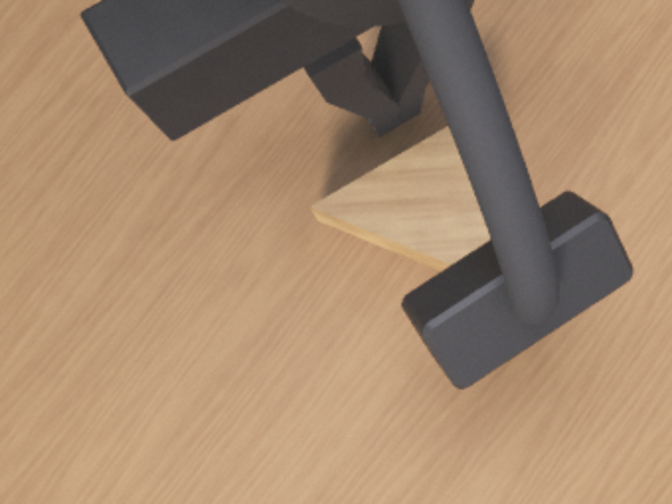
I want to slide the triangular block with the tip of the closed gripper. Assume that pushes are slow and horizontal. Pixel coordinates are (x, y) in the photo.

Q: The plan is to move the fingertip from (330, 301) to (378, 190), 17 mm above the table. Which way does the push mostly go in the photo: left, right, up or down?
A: up

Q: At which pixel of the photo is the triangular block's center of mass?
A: (429, 205)

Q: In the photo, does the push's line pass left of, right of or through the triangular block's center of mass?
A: Left of it

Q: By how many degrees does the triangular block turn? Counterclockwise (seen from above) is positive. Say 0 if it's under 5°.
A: -39
